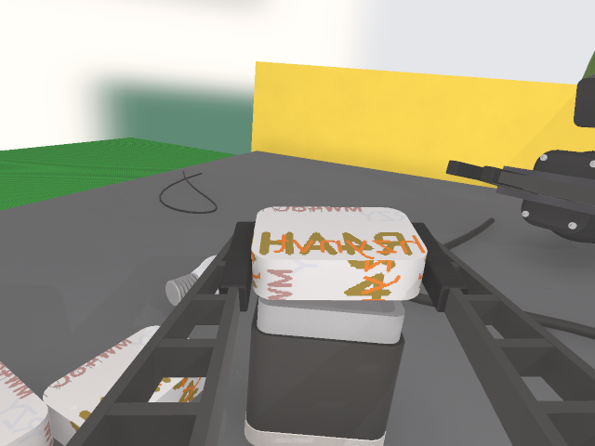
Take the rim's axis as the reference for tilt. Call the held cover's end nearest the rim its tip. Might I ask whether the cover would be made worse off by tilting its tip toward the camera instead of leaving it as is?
No
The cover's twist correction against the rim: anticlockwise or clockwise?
The twist correction is clockwise.
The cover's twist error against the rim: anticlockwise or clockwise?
The twist error is anticlockwise.
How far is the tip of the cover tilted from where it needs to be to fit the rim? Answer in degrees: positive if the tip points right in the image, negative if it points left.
+3°
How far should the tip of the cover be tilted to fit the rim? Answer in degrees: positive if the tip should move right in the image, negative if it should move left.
-3°
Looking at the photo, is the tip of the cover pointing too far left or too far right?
It's pointing too far right.
